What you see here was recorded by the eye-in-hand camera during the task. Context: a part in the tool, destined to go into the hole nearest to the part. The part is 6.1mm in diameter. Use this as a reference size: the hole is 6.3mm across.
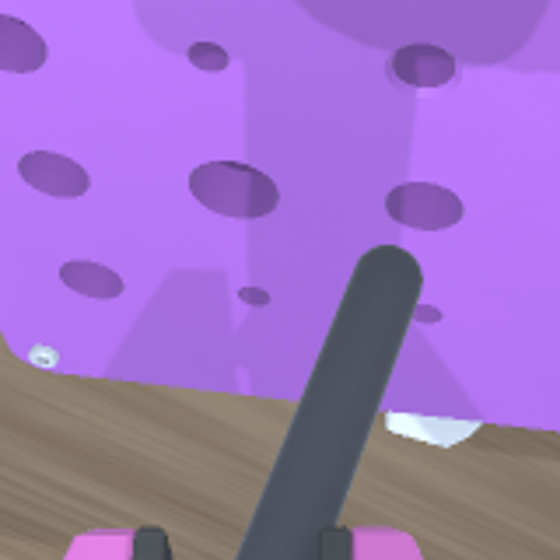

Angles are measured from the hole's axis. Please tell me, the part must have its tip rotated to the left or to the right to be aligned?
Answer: To the left.
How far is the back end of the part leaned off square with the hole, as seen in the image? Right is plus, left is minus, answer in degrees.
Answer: -11°
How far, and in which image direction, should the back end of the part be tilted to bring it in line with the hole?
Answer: 11° to the right
